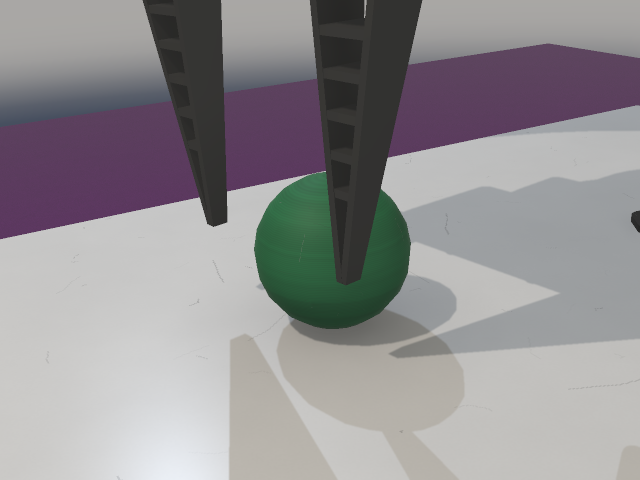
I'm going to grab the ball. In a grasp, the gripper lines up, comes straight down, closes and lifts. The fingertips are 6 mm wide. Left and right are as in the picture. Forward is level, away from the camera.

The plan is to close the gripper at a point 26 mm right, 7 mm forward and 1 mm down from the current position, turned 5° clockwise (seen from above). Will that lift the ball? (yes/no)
yes
